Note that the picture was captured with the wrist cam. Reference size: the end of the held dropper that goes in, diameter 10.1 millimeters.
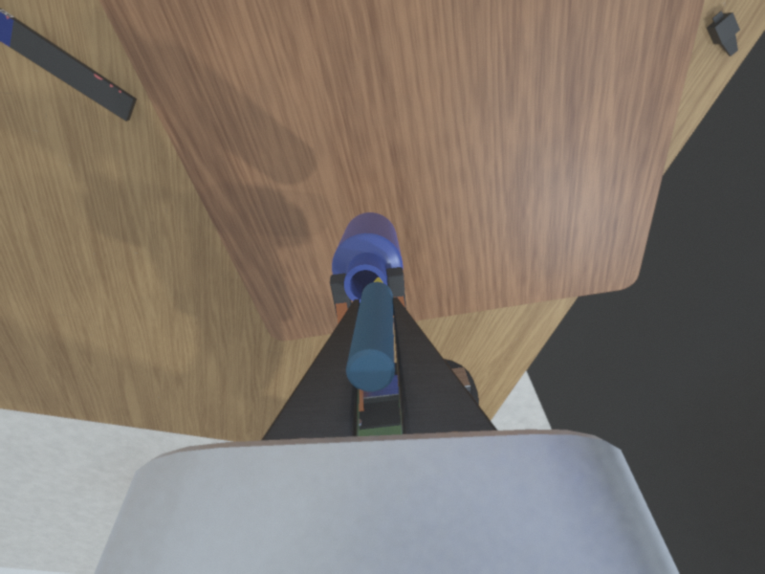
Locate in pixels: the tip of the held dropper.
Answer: (378, 279)
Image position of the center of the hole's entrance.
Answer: (365, 285)
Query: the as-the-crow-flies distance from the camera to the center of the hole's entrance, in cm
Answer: 17.8 cm
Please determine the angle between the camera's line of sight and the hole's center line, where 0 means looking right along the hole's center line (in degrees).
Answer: 20
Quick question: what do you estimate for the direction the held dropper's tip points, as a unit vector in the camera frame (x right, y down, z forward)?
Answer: [0.02, -0.32, 0.95]
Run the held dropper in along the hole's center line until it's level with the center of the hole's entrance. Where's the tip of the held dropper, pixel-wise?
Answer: (378, 275)
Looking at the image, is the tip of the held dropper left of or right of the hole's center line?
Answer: right
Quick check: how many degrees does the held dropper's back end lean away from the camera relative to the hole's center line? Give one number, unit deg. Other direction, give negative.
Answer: -1
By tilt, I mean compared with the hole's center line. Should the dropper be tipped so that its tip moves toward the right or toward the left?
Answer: Its tip should move toward the left.
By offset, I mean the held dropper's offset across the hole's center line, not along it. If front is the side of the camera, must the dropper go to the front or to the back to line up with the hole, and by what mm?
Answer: To the back, 5.7 mm.
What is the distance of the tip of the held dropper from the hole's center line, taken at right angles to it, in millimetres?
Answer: 8.5
